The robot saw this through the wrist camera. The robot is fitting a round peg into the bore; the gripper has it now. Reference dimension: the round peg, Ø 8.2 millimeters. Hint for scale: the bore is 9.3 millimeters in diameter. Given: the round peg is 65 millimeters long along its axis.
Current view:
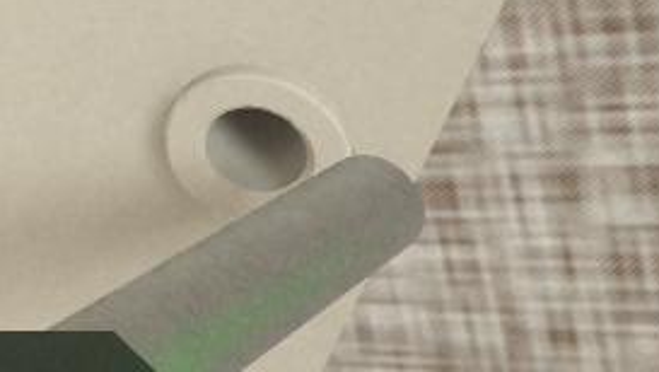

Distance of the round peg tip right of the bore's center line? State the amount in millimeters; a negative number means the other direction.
10.0
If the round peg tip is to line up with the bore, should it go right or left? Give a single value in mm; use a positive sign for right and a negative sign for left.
-10.0
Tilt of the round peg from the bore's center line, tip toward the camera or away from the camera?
away
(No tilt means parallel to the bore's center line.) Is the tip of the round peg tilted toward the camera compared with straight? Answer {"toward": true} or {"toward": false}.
{"toward": false}
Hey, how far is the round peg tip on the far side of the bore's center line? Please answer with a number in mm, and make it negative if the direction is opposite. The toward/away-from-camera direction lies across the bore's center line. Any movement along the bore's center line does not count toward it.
-5.6
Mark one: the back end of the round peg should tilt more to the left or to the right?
right
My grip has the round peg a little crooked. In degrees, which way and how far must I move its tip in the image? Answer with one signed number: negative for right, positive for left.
21°
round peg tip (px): [372, 203]
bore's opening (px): [254, 154]
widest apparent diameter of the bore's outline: 105 px
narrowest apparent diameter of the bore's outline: 81 px
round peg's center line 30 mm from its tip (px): [205, 312]
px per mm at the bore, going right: 11.3
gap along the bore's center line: 12.8 mm
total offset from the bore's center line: 11.5 mm
